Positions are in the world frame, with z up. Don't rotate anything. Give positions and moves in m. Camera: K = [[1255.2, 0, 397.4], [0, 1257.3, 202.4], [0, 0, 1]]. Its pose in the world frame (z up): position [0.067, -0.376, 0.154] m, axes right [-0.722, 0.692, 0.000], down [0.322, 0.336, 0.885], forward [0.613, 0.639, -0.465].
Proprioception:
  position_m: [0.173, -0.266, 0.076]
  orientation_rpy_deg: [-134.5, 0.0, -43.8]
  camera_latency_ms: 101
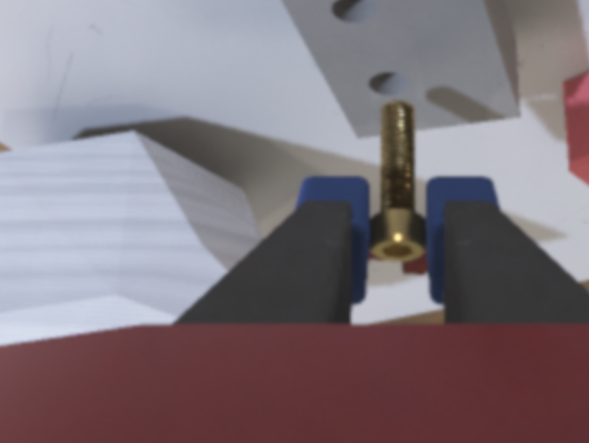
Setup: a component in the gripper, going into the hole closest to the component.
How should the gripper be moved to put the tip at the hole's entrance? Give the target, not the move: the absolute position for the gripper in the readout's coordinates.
[0.176, -0.265, 0.070]
